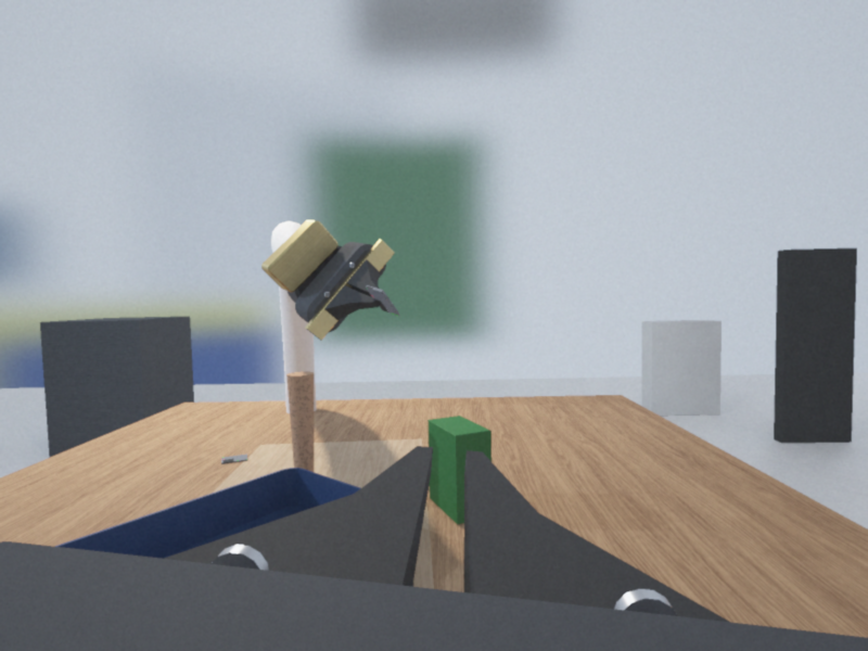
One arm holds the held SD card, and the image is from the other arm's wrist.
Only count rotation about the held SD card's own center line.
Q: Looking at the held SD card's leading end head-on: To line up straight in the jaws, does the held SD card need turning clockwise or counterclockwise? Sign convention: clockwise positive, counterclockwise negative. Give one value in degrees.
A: -11
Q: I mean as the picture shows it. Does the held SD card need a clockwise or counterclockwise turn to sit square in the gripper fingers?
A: counterclockwise
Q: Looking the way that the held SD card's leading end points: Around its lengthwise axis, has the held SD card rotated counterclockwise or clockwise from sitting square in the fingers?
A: counterclockwise
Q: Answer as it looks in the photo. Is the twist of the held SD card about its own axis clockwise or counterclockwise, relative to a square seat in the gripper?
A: clockwise
